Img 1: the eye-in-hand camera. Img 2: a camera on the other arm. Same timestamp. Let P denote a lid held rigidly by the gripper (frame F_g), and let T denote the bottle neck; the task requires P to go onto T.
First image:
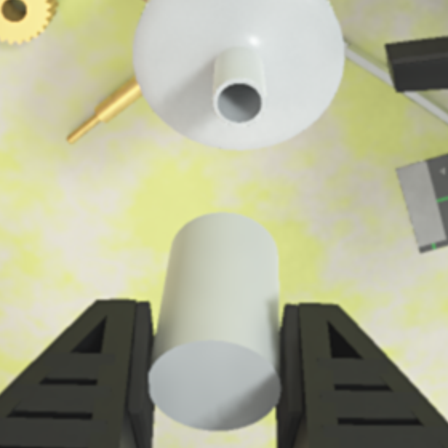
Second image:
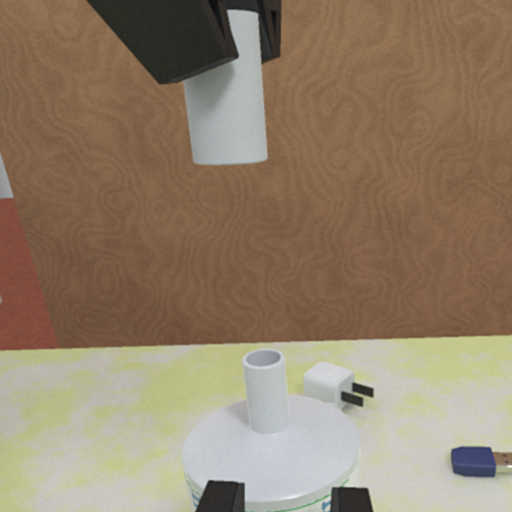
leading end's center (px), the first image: (223, 256)
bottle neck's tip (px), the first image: (239, 103)
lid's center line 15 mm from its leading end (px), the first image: (218, 327)
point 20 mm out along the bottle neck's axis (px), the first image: (240, 150)
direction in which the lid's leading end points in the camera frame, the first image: [0.06, -0.73, 0.68]
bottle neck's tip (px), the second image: (263, 358)
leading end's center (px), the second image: (230, 160)
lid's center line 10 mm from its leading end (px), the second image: (225, 107)
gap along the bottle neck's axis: 45 mm
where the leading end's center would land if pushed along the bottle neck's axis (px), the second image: (251, 352)
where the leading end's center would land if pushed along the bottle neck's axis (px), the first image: (226, 121)
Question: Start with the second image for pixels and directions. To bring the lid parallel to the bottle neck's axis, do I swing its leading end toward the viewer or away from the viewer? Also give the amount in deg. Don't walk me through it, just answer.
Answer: 2° away
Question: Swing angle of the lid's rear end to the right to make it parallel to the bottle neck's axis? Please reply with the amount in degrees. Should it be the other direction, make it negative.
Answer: -1
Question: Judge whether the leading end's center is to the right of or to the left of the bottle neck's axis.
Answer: left
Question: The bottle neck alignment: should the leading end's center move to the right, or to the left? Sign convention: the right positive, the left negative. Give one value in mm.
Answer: 3
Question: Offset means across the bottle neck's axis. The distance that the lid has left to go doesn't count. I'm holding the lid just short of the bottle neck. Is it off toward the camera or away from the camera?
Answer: It's off away from the camera.
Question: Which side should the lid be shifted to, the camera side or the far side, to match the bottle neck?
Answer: The camera side, 4 mm.
